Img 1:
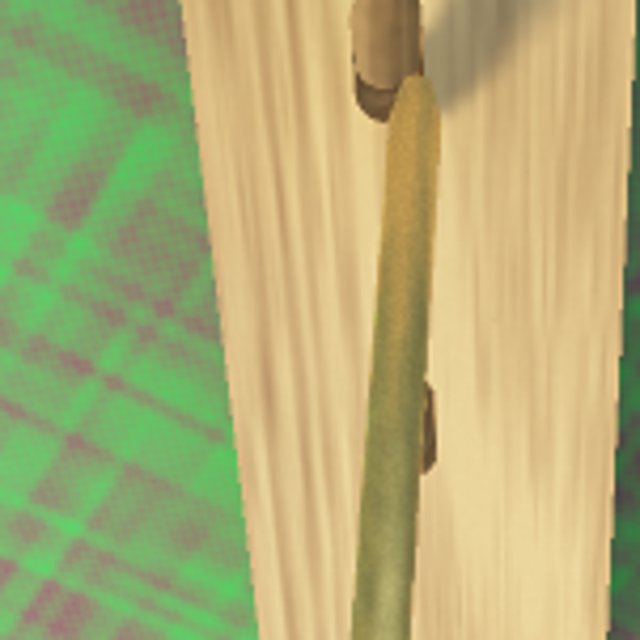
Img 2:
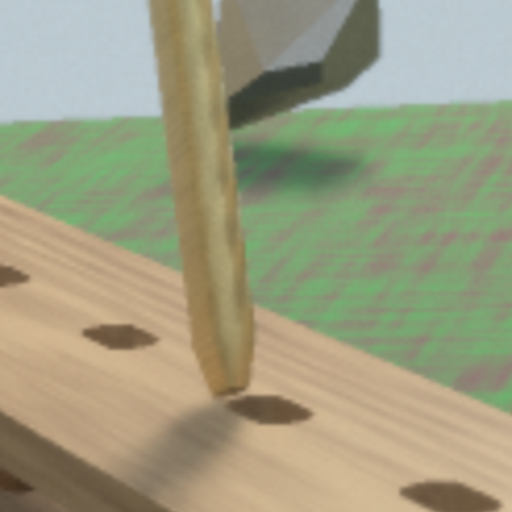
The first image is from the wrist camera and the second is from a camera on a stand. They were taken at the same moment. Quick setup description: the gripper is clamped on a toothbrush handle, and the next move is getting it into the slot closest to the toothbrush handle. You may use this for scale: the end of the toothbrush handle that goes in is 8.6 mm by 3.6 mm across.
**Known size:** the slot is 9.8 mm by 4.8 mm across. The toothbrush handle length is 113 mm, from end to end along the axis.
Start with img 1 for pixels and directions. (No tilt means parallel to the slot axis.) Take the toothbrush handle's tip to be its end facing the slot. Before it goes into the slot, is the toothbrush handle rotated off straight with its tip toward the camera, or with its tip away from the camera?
It's rotated with its tip toward the camera.
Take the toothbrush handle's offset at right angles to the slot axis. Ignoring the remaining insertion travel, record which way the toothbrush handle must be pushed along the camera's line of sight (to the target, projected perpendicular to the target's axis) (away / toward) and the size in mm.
Toward, 3.0 mm
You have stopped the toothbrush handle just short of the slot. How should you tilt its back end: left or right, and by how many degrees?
Right, 6°
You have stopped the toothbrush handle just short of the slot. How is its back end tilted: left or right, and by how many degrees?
Left, 6°
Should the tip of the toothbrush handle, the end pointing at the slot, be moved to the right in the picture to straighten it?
No
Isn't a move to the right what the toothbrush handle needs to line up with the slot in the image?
No
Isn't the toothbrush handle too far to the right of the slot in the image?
Yes
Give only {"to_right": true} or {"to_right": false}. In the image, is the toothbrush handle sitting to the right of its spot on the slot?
{"to_right": true}
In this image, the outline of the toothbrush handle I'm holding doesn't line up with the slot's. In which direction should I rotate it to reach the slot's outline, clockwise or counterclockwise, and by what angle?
Counterclockwise, 6°.
